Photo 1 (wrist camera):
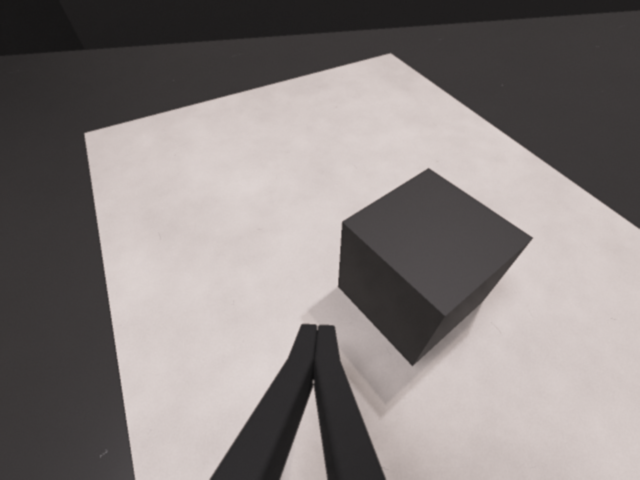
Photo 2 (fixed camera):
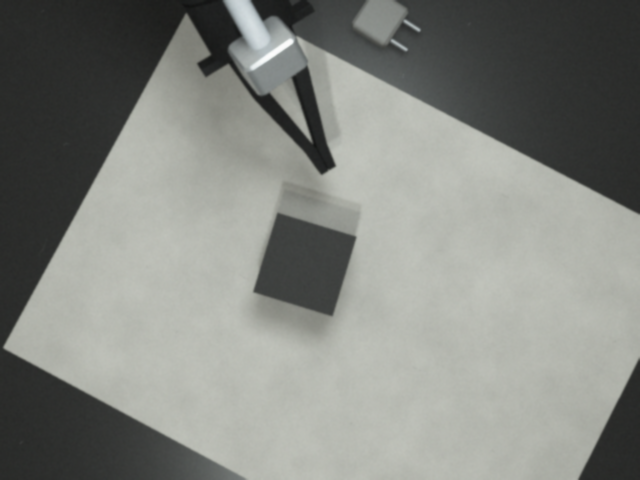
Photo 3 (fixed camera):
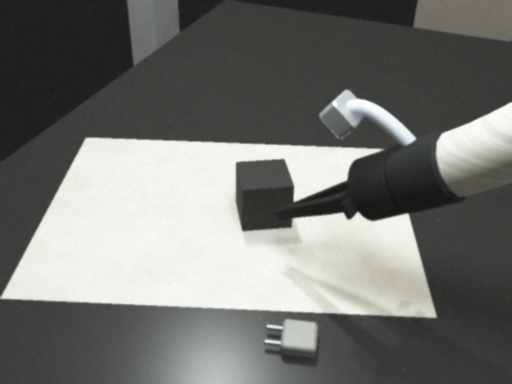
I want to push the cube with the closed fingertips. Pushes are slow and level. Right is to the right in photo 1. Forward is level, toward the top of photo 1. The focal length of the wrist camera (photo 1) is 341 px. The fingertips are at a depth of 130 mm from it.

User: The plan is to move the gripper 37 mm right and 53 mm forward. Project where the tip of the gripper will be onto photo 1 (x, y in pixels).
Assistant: (395, 231)

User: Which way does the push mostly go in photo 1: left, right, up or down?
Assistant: up

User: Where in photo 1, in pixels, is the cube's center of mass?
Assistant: (420, 266)

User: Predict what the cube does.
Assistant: It slides, and turns clockwise by about 20° (seen from above).

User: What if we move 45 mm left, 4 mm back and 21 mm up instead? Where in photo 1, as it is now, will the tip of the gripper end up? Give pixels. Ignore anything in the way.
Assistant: (180, 326)

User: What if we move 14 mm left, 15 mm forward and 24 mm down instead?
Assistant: (287, 327)
